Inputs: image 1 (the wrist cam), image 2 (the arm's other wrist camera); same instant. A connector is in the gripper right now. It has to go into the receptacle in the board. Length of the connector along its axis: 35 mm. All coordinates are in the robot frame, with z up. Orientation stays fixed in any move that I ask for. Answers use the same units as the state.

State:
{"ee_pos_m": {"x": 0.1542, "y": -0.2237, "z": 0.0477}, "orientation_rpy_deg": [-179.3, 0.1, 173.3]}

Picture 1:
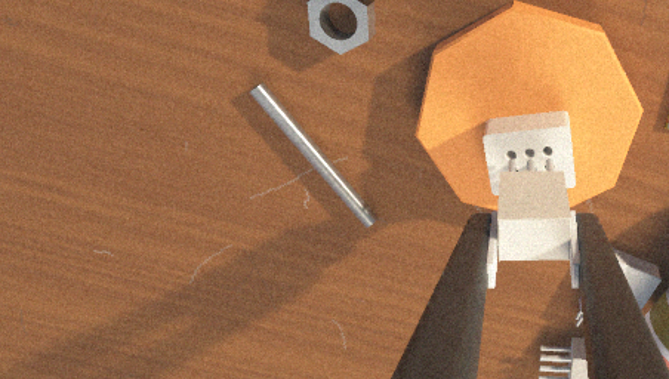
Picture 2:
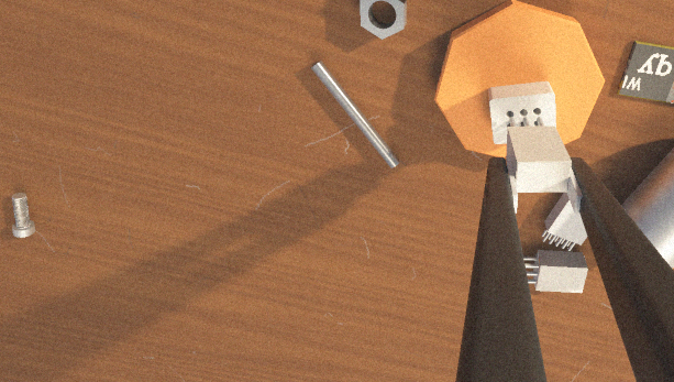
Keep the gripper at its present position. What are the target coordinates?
{"x": 0.1542, "y": -0.2237, "z": 0.0477}
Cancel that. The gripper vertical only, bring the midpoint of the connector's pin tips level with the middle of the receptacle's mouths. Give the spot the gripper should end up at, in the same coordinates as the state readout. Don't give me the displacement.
{"x": 0.1542, "y": -0.2237, "z": 0.0447}
